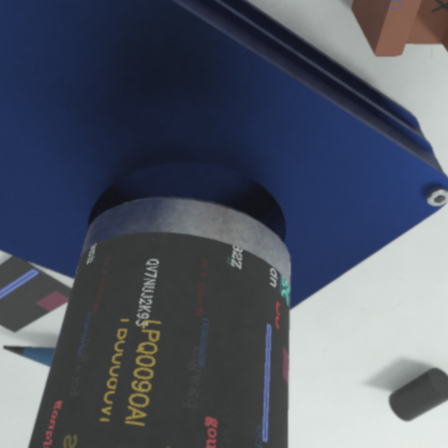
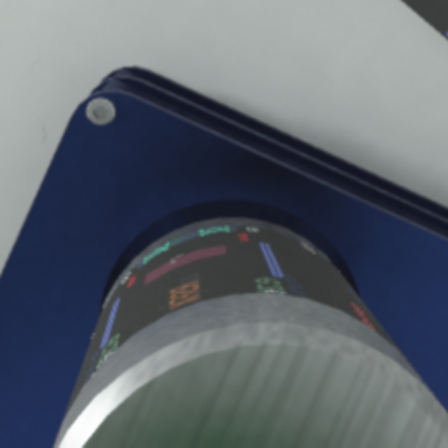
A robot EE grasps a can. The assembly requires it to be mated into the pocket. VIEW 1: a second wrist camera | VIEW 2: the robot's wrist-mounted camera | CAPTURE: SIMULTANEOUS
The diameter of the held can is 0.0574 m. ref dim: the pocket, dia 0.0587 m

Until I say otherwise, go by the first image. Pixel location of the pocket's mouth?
[185, 237]
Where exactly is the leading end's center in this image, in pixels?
[186, 251]
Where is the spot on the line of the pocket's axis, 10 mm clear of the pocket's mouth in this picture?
[185, 263]
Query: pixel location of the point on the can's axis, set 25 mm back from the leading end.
[174, 335]
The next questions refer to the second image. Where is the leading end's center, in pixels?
[230, 350]
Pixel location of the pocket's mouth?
[231, 324]
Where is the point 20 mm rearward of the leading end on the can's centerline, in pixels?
[235, 386]
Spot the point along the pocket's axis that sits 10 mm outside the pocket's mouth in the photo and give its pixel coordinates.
[229, 349]
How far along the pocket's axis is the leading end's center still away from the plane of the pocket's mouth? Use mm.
7.1 mm
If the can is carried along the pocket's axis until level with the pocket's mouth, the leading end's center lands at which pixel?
[231, 333]
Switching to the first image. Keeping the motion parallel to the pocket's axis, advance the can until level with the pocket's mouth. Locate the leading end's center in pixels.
[186, 232]
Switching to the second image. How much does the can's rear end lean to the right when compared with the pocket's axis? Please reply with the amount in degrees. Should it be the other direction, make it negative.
5
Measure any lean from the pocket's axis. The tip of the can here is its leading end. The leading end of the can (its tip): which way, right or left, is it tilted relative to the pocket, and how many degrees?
Left, 5°
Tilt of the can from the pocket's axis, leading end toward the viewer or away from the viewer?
away
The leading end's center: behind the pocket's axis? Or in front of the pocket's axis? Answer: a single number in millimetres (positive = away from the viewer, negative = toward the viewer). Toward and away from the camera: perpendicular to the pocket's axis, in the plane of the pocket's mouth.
2.0
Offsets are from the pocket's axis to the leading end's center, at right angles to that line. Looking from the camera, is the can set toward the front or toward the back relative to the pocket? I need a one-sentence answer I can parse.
It is set toward the back.
